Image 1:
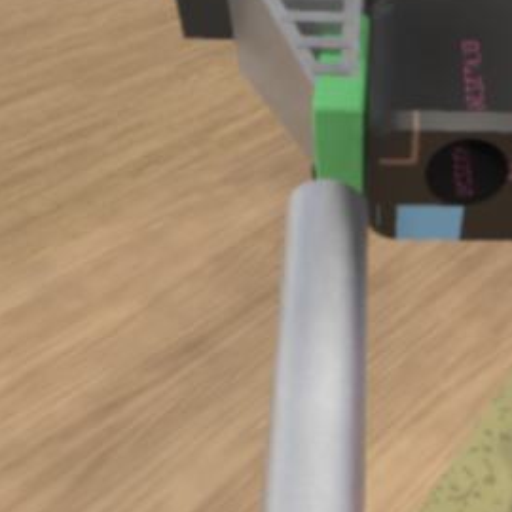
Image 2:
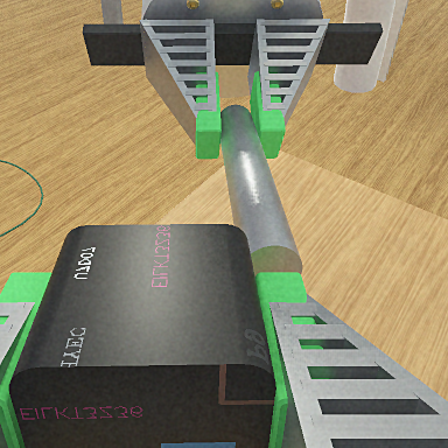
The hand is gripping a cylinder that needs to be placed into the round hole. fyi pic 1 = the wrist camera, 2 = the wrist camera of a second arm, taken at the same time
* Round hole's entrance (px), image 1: x=466, y=173
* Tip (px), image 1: x=328, y=211
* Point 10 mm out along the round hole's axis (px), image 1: x=470, y=215
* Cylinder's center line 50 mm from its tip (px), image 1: x=315, y=462
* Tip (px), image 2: x=272, y=270
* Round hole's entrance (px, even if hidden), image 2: x=168, y=259
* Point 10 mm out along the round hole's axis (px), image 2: x=169, y=233
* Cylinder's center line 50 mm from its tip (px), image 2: x=247, y=171
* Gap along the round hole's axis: 3.2 mm
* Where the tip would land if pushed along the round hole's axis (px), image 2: x=274, y=279
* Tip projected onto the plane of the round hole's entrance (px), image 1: x=328, y=198
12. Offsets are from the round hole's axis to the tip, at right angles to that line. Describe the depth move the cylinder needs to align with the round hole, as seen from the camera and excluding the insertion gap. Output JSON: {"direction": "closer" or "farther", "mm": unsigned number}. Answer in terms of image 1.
{"direction": "closer", "mm": 5.0}
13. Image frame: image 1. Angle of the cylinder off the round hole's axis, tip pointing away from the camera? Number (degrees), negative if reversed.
0
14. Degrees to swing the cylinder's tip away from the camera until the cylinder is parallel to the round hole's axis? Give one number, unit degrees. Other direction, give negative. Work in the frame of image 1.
0
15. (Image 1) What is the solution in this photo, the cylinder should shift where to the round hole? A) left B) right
B
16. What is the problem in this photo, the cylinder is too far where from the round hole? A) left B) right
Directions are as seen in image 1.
A
